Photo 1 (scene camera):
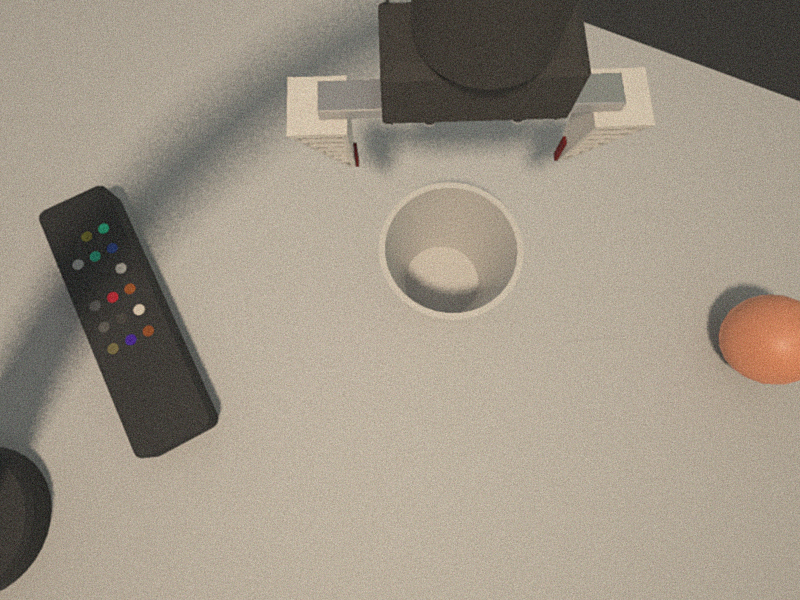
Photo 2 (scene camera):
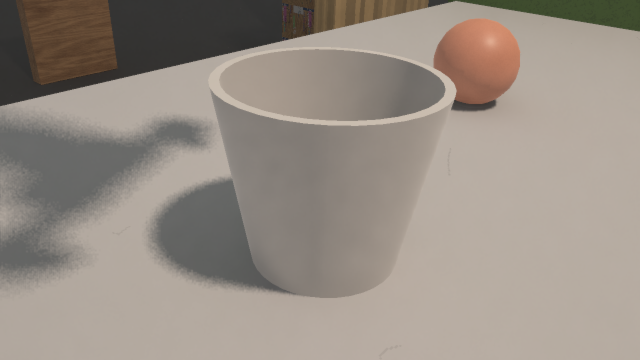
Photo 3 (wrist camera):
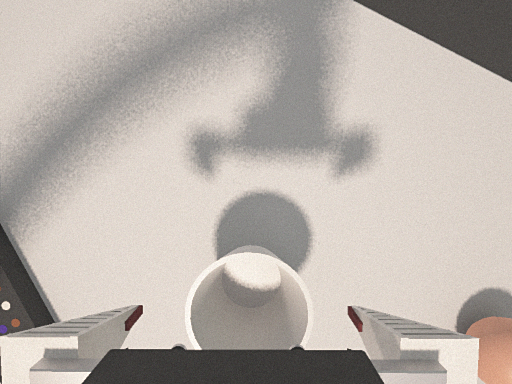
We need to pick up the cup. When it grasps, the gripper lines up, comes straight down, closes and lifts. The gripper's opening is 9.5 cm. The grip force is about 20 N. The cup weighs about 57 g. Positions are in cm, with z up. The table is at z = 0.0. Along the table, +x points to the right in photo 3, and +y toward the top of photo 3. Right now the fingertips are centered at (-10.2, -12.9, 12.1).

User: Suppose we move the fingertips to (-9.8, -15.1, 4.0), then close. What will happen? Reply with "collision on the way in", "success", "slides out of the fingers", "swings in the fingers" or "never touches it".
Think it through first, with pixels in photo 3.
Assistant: Open fingertips: (190, 288) and (318, 289)
Their height above the table: 4.0 cm
Way in: clear.
The fingers overlap it by 3.1 cm from their tips.
Width at the pads: 7.8 cm
Once gripped, the pads press on it head-on.
Weight: about 57 g
Center of mass: (250, 292), 0.6 cm horizontally from the middle of where it's gripped
The pads can hold that.
Answer: success
